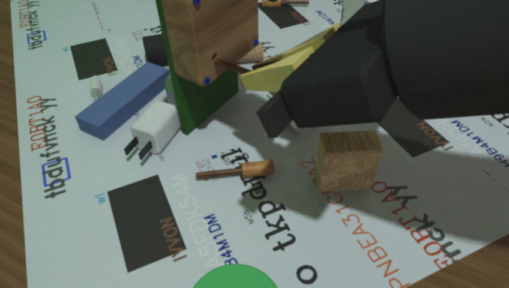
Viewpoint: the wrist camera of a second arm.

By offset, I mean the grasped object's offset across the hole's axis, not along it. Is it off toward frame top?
No
